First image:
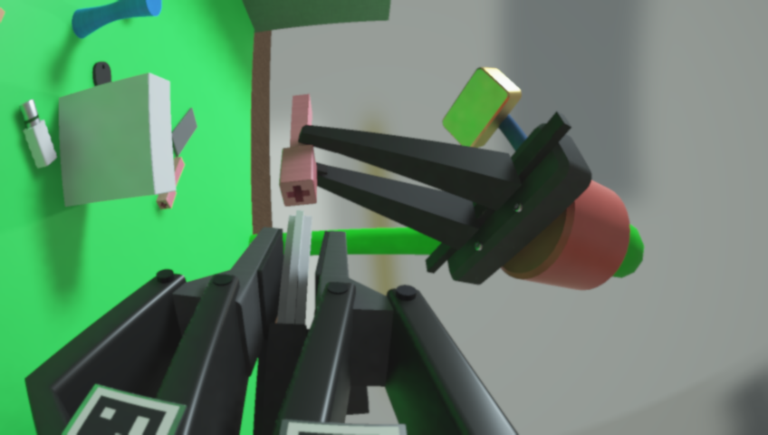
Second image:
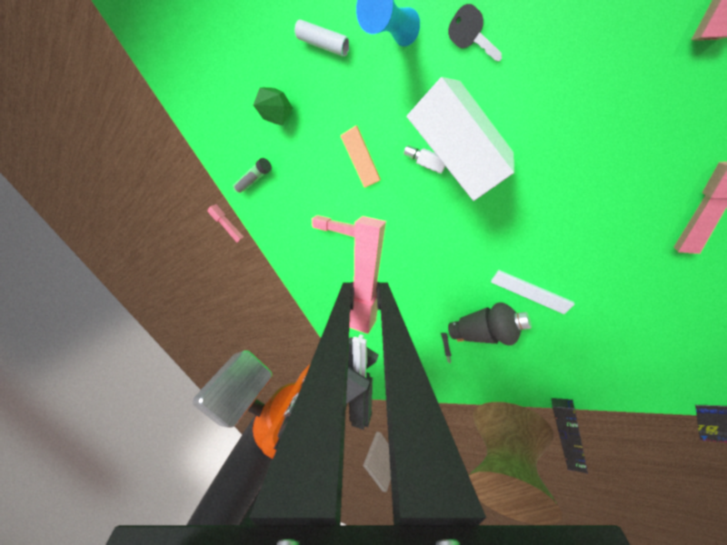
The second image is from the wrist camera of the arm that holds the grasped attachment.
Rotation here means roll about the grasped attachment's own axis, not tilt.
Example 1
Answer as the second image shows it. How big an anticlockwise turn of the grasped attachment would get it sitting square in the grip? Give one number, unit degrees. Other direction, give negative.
+24
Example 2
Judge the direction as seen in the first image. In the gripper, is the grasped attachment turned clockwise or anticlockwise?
anticlockwise
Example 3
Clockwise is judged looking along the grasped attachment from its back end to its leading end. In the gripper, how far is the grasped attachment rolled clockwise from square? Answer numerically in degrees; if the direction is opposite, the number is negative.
+24
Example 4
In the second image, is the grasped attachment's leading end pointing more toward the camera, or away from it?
away
